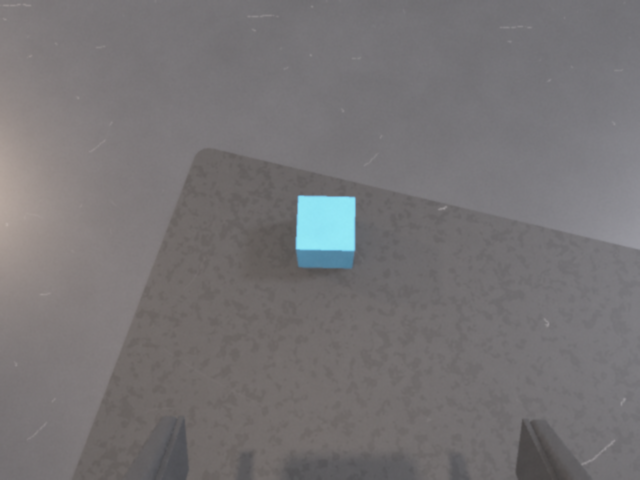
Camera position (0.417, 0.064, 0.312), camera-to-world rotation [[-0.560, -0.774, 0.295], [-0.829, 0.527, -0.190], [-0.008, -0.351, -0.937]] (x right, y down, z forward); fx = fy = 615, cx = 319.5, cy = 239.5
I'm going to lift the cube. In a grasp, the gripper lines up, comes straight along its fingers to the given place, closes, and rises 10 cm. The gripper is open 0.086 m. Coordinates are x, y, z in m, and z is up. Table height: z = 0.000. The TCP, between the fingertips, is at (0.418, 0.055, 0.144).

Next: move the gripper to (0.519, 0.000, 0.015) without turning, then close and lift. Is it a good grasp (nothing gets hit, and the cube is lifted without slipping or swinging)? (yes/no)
yes
